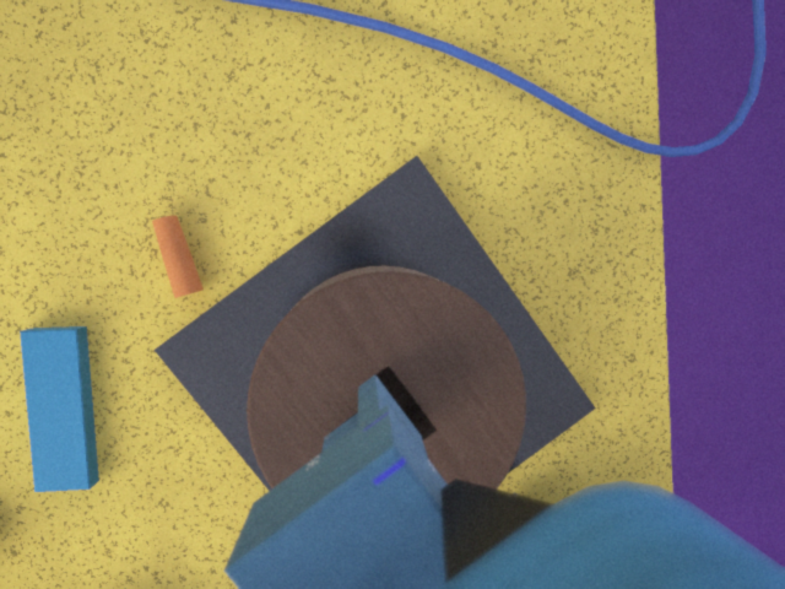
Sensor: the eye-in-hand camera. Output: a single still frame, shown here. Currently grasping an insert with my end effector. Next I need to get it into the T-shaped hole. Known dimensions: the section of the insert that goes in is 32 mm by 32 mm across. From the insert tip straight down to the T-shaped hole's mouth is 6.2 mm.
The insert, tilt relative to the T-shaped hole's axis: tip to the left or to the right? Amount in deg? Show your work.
Tip at (366, 427)
50 mm back along its center line: (368, 476)
If it were straight, that would be at (370, 479)
The difference has a component of 2.1 px to the left
At about 3.11 px/mm, that's 2.1 / 3.11 = 0.7 mm
Its rear end leans asin(0.7 / 50) = 1° that way, so its tip points to the right
Final answer: right, 1°
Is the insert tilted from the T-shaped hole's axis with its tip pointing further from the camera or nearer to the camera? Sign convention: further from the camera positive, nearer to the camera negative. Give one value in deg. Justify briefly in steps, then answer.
If it were straight, the insert would be seen about 19° from end-on
It's seen about 18° from end-on
Its rear end leans 19 - 18 = 1° nearer to the camera, so its tip points further from the camera
Final answer: 1
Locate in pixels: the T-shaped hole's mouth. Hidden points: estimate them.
(379, 423)
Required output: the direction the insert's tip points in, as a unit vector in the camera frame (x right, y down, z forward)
[-0.06, -0.08, 1.00]
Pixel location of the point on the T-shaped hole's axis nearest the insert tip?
(380, 428)
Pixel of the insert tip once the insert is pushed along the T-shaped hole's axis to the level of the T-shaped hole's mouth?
(366, 422)
